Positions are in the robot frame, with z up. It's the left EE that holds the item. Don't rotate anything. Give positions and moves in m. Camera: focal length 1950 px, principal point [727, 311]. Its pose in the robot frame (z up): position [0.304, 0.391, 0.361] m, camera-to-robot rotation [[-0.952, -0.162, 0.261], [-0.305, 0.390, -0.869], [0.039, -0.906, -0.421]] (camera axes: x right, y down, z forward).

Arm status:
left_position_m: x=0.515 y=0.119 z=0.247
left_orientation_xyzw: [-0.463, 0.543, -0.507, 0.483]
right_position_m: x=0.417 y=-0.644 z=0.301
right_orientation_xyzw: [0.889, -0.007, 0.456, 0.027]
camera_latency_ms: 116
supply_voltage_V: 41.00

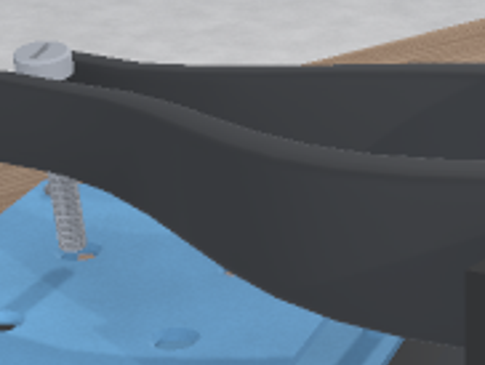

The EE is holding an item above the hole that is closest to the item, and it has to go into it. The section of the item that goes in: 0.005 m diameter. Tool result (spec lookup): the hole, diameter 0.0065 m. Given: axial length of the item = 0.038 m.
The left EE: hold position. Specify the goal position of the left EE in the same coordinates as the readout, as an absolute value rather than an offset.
x=0.515 y=0.119 z=0.247
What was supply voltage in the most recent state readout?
41.00 V
